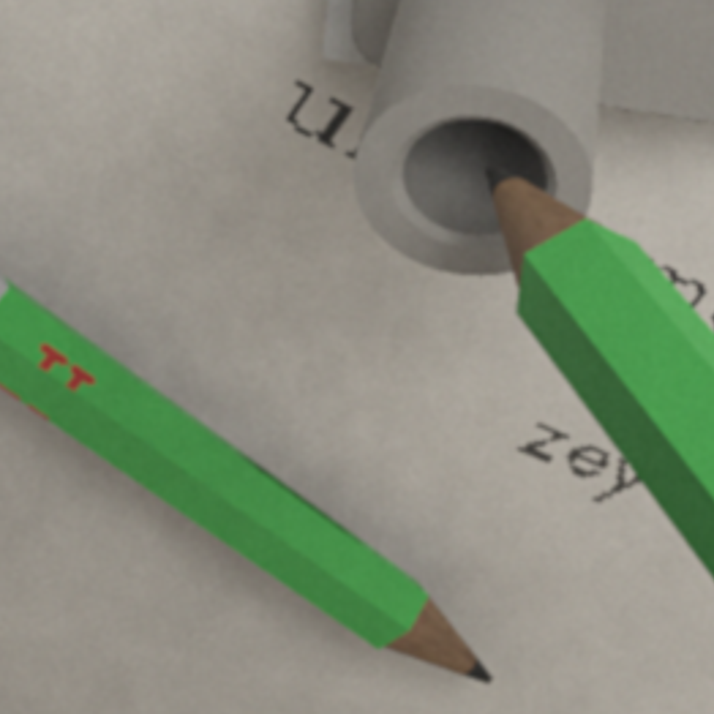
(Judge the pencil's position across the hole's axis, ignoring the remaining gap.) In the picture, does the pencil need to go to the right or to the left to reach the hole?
It needs to go to the left.

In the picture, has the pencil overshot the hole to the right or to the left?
It has overshot to the right.

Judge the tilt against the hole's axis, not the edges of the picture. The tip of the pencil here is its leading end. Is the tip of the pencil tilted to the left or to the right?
The tip is tilted to the left.

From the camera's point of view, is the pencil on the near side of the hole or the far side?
The near side.

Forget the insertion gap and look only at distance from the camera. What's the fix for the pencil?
Move it away from the camera.

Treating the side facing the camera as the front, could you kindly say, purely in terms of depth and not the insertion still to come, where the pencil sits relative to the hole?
In front of it
